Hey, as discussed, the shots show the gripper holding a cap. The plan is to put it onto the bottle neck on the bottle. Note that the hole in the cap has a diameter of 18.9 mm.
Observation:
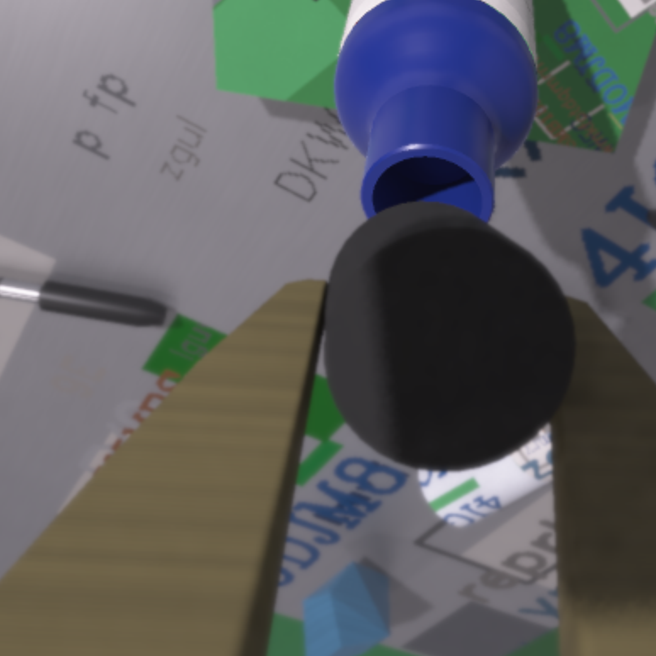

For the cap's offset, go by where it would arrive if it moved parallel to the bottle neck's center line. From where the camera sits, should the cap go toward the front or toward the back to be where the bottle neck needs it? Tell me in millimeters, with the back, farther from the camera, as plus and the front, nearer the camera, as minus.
+0.7 mm
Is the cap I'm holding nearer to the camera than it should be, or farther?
It's nearer than it should be.
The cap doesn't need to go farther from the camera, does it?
Yes, it does.
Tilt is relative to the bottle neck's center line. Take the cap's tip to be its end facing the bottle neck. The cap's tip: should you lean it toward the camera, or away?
toward
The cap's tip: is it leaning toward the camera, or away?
away
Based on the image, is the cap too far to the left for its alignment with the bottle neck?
No
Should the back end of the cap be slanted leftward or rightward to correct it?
It should be slanted leftward.
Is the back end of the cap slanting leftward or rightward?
It slants rightward.
